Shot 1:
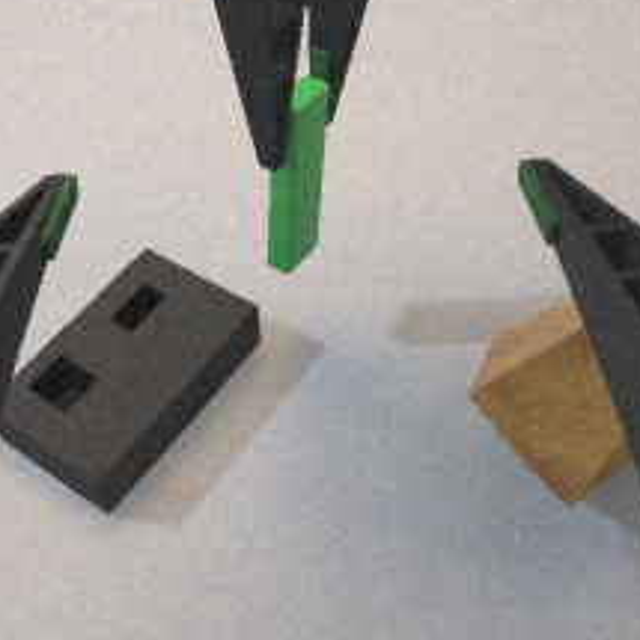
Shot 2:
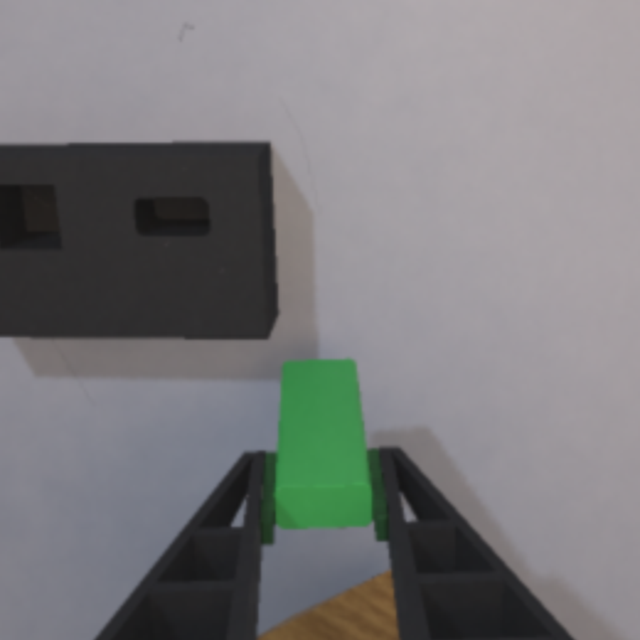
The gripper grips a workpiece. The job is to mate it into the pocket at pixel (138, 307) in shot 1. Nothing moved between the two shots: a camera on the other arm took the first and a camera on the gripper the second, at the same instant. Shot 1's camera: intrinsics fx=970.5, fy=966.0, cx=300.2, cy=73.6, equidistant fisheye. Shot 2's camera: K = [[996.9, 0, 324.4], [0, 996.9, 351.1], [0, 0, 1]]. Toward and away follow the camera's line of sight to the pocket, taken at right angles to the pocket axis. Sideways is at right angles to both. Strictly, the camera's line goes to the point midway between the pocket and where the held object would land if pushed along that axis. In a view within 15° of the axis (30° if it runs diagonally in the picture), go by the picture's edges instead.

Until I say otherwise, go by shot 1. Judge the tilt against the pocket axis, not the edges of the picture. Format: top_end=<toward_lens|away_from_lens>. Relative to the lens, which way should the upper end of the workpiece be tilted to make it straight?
top_end=toward_lens
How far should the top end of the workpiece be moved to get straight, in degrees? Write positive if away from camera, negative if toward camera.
-5°
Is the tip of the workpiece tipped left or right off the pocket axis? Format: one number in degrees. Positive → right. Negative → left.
-4
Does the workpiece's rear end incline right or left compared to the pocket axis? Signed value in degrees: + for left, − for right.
-4
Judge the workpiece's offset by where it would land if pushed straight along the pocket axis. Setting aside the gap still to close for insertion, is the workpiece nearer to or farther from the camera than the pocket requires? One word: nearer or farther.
farther
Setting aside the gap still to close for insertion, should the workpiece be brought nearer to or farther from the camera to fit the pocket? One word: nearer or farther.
nearer
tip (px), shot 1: (292, 254)
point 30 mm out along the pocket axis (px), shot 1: (121, 234)
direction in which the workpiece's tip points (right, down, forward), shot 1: [-0.04, 0.84, 0.54]
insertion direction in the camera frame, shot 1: [0.02, 0.79, 0.61]
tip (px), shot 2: (319, 376)
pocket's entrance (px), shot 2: (172, 217)
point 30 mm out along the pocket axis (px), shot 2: (132, 256)
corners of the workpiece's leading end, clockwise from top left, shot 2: (281, 360), (356, 358), (357, 392), (283, 394)
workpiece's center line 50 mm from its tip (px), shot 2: (323, 497)
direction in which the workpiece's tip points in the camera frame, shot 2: [-0.02, -0.36, 0.93]
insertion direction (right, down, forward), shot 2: [0.09, -0.36, 0.93]
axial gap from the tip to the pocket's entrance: 12 mm
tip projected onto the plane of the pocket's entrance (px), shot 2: (325, 355)
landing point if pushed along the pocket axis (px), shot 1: (293, 281)
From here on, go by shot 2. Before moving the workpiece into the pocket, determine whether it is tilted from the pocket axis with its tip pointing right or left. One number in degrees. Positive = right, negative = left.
-6
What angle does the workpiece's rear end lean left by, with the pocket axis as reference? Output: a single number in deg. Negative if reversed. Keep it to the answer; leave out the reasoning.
-6
